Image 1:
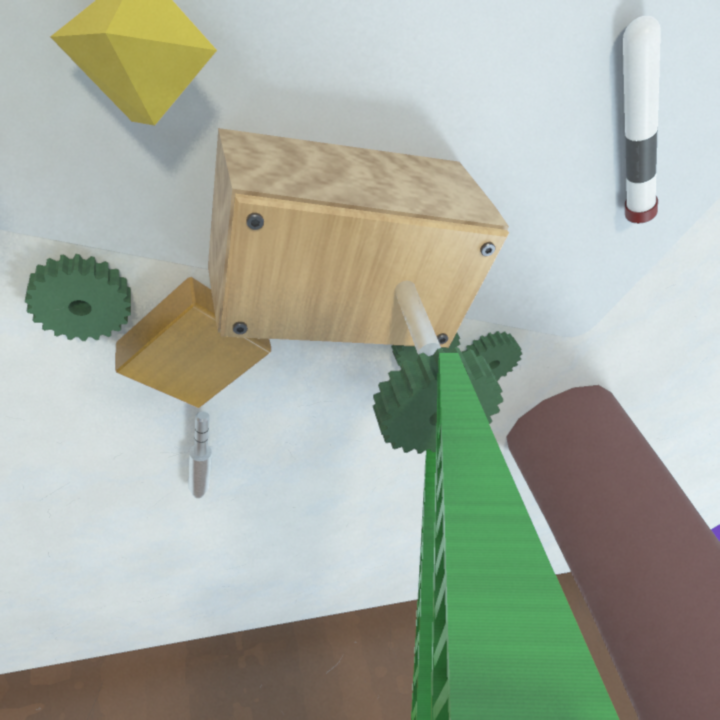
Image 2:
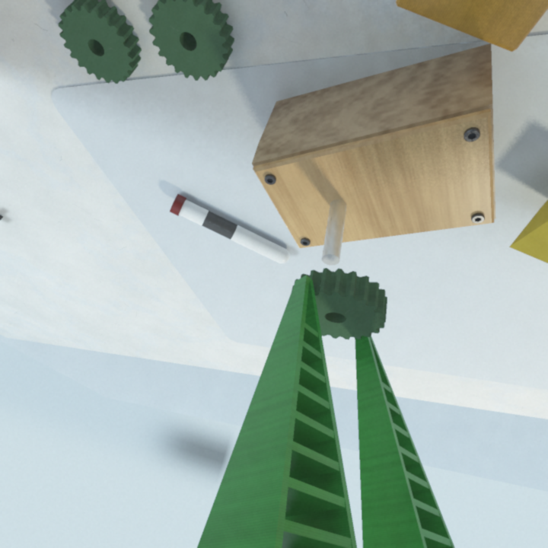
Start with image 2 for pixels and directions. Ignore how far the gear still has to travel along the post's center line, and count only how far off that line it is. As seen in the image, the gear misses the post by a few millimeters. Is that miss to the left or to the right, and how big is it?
To the right, 4.4 mm
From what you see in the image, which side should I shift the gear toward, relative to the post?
The left
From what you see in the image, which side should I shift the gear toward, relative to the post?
The left
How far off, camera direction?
1.1 mm too close to the camera.
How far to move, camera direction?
1.1 mm away from the camera.
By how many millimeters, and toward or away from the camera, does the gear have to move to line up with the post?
1.1 mm away from the camera.
